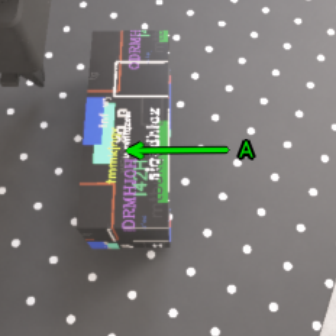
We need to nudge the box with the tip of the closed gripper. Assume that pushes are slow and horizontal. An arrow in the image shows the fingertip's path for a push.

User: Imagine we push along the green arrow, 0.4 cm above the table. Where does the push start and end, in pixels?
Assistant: From (226, 149) to (129, 150)

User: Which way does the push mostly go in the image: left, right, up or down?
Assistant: left

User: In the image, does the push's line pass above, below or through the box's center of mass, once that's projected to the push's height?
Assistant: Through it

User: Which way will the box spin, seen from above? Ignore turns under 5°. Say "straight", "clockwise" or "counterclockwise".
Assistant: straight
